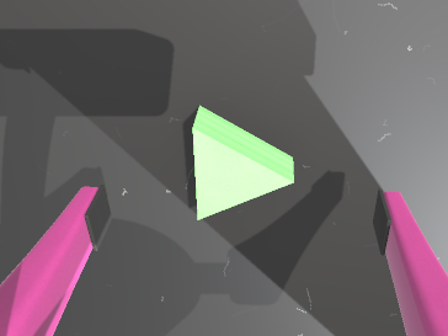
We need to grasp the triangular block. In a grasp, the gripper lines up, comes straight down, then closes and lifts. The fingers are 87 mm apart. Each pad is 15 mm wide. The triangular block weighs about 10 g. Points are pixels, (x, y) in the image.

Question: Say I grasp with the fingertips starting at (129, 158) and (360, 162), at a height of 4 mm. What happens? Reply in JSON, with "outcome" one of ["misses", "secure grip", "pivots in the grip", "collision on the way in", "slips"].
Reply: {"outcome": "secure grip"}
